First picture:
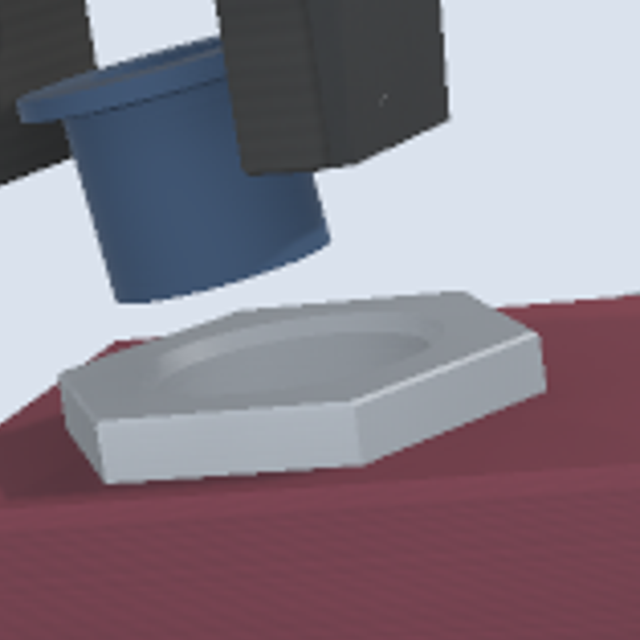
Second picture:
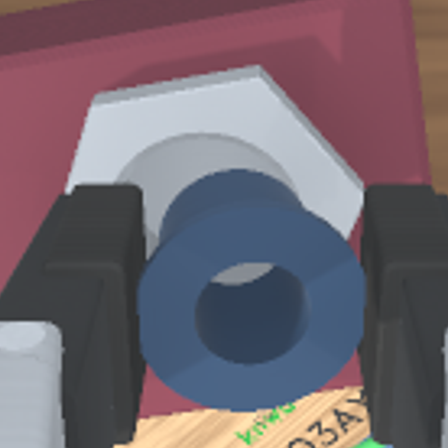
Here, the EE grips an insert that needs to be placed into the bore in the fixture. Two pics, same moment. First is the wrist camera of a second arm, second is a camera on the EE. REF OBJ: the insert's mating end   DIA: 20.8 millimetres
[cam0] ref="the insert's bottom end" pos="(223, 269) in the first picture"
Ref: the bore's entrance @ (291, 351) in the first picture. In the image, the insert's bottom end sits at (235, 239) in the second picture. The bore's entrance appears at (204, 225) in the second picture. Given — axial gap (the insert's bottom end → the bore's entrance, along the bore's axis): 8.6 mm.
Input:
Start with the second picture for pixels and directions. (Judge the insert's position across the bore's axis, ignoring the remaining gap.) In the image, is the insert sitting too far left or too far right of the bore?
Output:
Right
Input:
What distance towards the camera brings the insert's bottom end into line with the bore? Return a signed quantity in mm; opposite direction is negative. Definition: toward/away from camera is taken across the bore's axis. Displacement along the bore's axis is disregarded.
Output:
-2.6
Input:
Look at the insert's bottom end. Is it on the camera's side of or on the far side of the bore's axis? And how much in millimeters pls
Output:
camera's side, 2.6 mm
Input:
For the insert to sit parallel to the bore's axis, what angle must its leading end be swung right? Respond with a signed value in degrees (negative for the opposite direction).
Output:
6.9
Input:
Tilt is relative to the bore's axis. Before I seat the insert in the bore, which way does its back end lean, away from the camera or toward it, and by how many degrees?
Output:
Toward the camera, by 1.6 degrees.
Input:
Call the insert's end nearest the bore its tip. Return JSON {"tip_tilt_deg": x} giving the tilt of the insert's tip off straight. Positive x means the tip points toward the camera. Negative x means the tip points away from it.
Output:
{"tip_tilt_deg": -1.6}
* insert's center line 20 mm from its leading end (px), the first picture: (164, 61)
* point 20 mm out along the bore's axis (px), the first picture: (258, 141)
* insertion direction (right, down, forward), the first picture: [0.14, 0.97, 0.19]
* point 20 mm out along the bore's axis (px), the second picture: (197, 296)
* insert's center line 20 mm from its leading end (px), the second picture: (252, 313)
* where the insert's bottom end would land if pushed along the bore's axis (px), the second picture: (236, 211)
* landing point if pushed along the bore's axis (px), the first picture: (238, 359)
